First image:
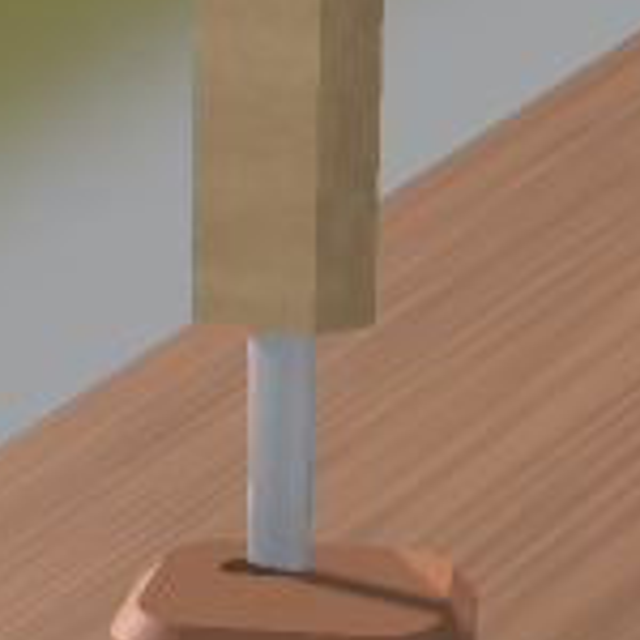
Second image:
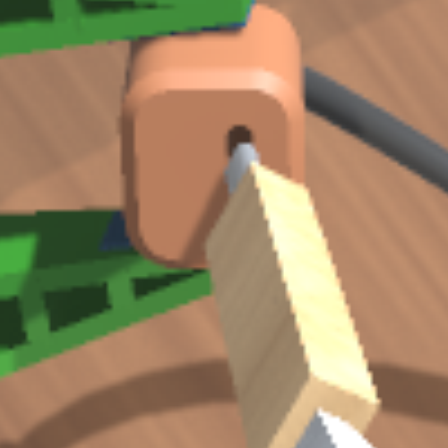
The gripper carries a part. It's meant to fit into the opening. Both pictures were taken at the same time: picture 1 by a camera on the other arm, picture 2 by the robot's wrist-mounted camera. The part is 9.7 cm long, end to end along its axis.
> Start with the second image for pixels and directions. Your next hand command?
Tilt the part's rear end 6° left, pivoting on its tip. Twist it 30° counterclockwise, as seen from its rear end. Move the part 0.1 cm toward the camera. Then slide it straight in.
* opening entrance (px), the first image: [260, 567]
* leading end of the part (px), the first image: [278, 564]
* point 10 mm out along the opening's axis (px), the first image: [259, 399]
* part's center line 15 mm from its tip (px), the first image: [282, 302]
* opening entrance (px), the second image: [240, 149]
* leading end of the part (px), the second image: [240, 161]
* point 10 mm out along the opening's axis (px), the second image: [239, 188]
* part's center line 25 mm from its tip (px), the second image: [269, 266]
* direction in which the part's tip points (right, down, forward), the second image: [-0.16, -0.46, 0.87]
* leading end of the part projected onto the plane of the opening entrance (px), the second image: [240, 160]
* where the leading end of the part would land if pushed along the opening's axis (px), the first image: [278, 568]
